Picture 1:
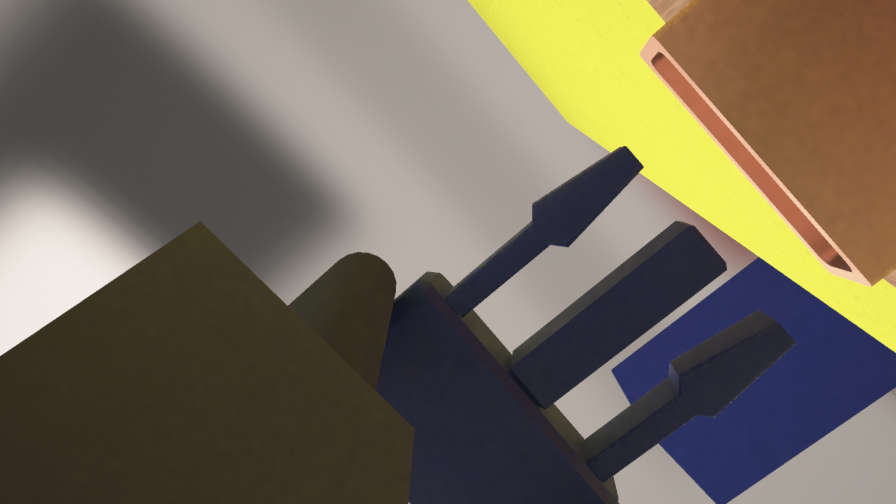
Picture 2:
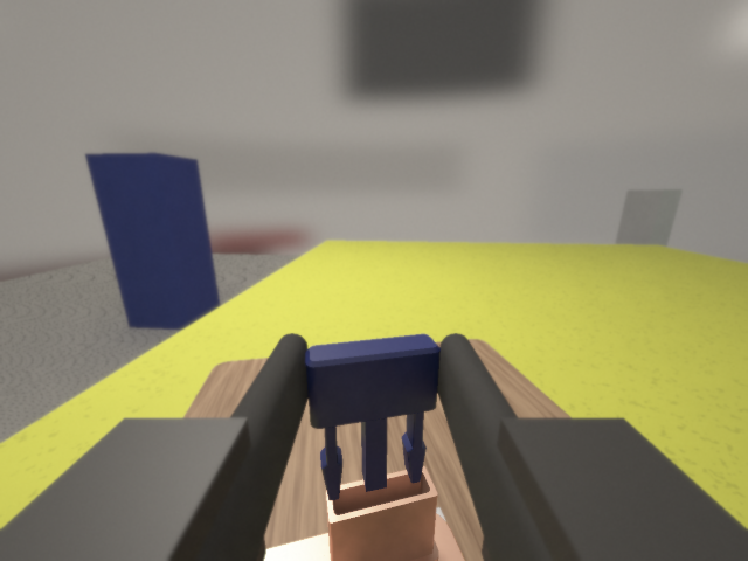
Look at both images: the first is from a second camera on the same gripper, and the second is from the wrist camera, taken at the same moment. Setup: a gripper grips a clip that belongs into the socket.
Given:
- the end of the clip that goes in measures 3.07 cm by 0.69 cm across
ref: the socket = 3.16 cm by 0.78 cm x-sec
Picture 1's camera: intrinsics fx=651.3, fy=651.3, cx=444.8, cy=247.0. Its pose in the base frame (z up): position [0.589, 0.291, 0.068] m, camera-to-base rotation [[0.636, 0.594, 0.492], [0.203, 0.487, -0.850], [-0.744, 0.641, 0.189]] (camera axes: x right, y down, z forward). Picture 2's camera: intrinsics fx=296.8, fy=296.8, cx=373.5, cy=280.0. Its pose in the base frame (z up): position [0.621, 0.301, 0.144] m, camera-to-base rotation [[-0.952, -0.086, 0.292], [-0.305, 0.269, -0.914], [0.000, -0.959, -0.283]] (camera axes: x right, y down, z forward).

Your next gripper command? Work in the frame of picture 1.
Shift the clip 3.9 mm toward the top of the picture and 2.5 mm away from the viewer. Then guide it straight in.
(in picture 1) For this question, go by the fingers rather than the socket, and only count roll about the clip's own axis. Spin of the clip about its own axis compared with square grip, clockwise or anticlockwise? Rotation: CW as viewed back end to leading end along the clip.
Anticlockwise
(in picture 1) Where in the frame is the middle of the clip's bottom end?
[703, 241]
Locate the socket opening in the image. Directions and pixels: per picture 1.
[746, 161]
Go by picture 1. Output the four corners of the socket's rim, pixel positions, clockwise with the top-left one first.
[659, 49], [856, 274], [826, 264], [649, 62]
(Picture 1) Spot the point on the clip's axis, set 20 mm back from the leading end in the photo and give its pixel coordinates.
[562, 352]
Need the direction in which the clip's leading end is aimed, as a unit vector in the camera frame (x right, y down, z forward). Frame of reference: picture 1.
[0.74, -0.64, -0.19]
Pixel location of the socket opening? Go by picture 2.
[381, 491]
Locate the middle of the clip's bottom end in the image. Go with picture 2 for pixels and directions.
[373, 480]
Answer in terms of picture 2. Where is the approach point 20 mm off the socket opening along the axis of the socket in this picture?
[382, 442]
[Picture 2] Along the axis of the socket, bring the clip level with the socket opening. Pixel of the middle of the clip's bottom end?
[373, 503]
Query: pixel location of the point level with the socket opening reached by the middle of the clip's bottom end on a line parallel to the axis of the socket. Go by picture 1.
[775, 184]
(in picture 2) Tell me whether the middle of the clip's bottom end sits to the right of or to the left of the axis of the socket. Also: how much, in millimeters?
2.4 mm left
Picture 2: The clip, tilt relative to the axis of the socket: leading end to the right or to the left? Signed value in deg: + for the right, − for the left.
0.0
